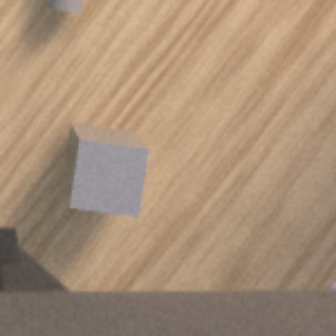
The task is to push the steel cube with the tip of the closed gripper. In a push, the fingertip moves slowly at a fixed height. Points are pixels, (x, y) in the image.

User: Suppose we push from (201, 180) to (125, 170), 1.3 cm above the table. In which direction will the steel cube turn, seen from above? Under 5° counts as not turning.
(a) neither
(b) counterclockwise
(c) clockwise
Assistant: a
